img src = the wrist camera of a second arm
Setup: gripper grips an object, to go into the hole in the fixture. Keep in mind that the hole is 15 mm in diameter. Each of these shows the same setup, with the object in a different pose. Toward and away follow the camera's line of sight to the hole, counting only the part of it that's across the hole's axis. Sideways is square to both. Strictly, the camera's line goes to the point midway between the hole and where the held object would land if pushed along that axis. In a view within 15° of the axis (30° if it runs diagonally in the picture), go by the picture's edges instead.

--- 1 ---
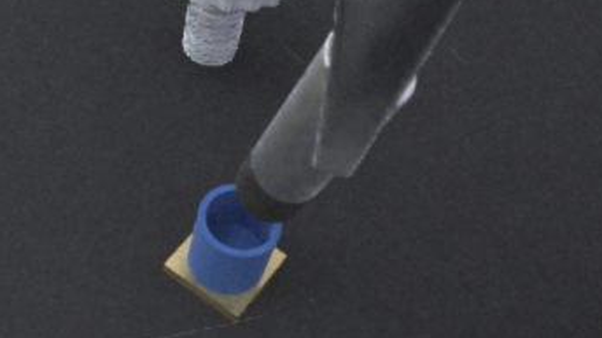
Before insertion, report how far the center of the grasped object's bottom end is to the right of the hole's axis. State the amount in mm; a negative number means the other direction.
4
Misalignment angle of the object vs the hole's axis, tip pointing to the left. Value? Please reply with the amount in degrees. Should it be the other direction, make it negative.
8.7
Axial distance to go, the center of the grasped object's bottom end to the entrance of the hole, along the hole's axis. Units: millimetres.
14 mm

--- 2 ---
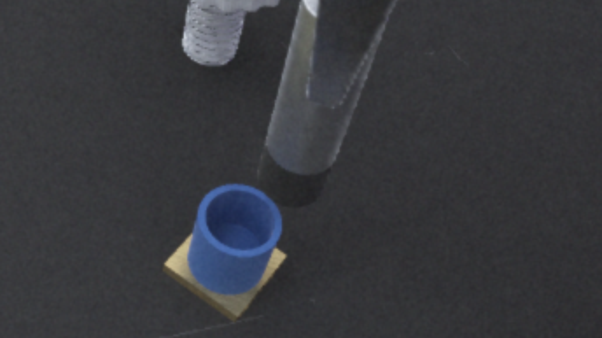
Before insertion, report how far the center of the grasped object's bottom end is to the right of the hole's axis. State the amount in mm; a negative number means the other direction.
7
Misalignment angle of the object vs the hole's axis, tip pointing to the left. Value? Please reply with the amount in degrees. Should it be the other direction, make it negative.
-1.8
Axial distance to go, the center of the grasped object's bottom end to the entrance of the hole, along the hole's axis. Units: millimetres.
8 mm

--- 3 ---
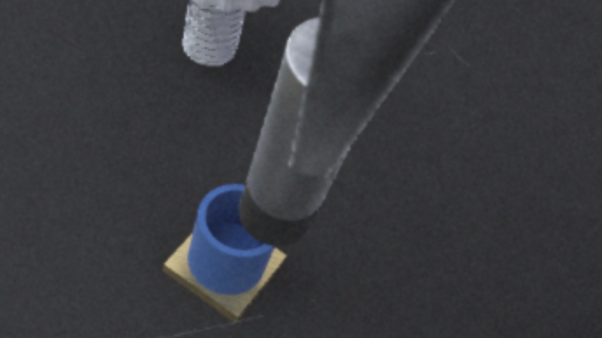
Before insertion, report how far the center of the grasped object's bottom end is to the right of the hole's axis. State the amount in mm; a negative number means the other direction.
6
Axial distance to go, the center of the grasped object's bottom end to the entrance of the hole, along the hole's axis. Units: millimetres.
13 mm

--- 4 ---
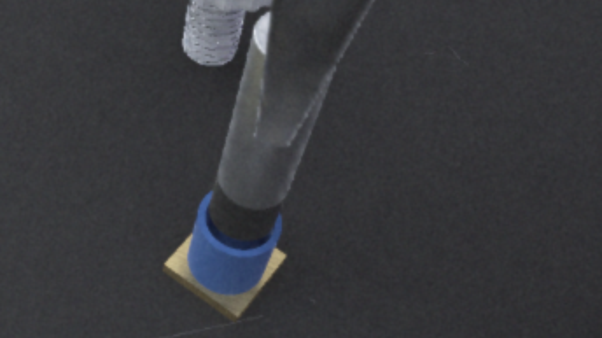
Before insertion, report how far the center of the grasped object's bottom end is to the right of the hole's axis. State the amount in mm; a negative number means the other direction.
0
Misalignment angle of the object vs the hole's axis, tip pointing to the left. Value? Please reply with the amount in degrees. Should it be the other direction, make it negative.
0.0
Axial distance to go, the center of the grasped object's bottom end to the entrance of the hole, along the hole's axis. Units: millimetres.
3 mm

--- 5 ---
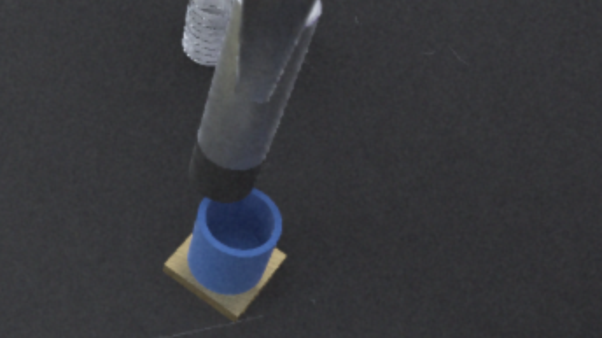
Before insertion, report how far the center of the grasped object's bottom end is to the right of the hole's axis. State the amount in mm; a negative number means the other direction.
-6
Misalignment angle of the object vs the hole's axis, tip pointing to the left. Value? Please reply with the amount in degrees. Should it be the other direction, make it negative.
2.0
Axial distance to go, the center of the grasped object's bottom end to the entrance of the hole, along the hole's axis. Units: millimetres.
5 mm

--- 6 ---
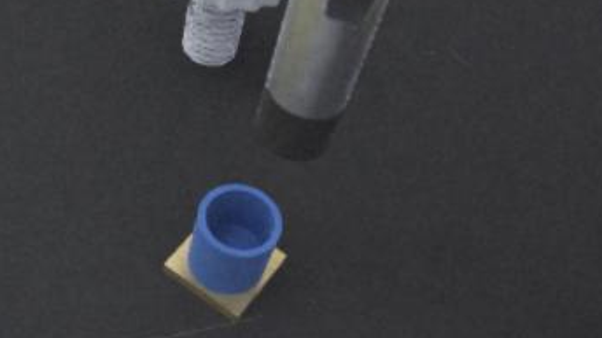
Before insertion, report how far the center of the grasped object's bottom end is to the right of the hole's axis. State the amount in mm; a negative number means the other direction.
4
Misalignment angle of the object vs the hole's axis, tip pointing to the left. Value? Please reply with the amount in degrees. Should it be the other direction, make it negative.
0.1
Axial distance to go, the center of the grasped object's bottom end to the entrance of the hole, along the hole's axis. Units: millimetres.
29 mm

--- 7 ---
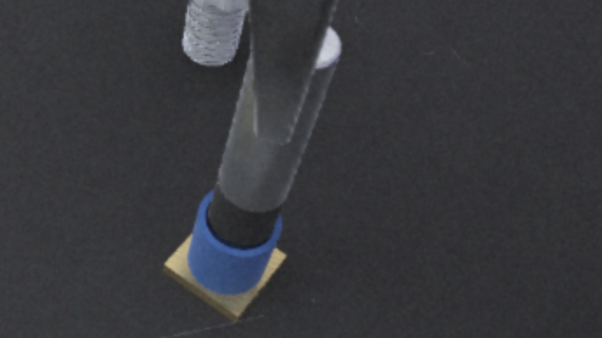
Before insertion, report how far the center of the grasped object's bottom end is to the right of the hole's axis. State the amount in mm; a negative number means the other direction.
0
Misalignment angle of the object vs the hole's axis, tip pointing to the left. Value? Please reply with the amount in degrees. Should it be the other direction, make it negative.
0.0
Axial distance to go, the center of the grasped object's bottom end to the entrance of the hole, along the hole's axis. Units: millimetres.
1 mm
